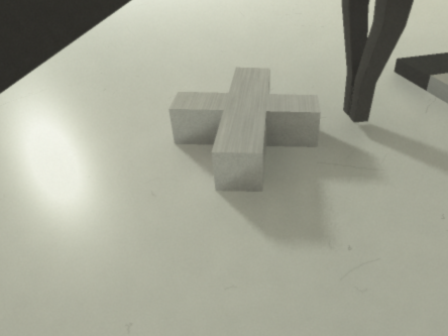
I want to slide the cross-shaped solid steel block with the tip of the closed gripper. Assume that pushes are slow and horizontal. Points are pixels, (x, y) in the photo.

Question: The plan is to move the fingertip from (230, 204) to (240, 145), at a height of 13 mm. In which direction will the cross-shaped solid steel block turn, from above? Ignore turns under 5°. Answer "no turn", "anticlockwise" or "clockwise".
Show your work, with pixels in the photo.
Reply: In the photo, it goes mostly up.
The center of mass is at (247, 119).
The push's line passes through the center of mass.
Pushing up, through the center of mass, slides it with almost no turn.
Answer: no turn
